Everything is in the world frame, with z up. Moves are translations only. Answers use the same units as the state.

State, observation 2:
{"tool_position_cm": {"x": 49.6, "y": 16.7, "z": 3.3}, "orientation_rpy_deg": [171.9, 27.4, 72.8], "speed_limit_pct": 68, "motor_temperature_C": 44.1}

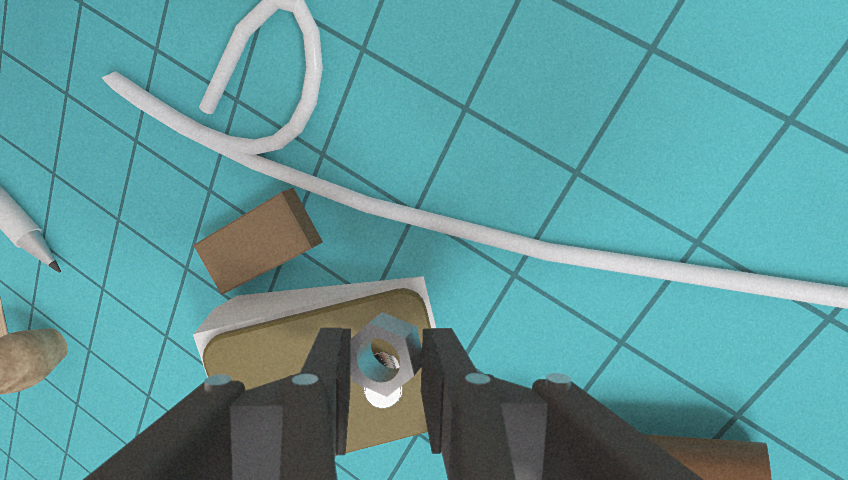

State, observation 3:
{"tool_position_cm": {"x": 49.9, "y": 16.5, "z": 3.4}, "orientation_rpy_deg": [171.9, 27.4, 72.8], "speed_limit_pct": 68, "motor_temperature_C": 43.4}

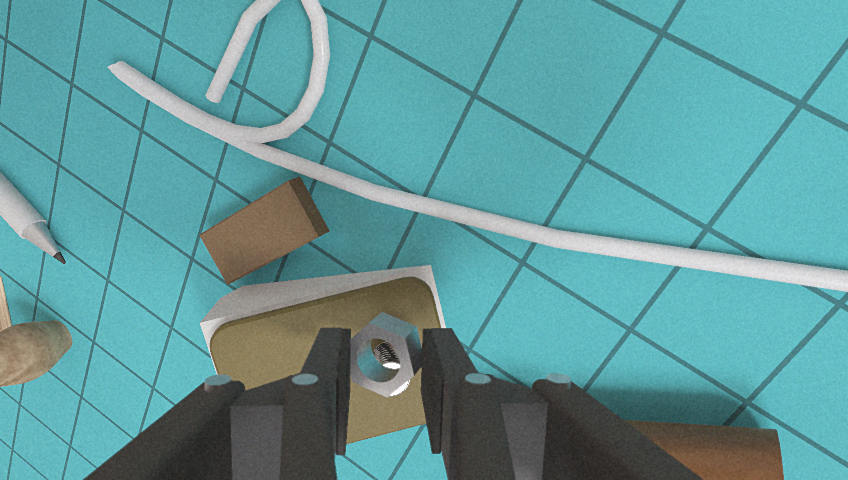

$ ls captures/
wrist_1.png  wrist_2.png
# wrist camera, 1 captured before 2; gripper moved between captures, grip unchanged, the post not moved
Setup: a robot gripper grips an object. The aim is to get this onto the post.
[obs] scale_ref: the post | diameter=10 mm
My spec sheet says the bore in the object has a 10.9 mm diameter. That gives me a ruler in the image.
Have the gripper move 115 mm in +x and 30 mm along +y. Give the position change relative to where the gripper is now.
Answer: {"x": 11.5, "y": 3.0, "z": 0.0}

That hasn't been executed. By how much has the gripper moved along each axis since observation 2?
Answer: {"x": 0.3, "y": -0.2, "z": 0.1}

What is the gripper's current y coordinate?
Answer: 16.5

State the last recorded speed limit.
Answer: 68%
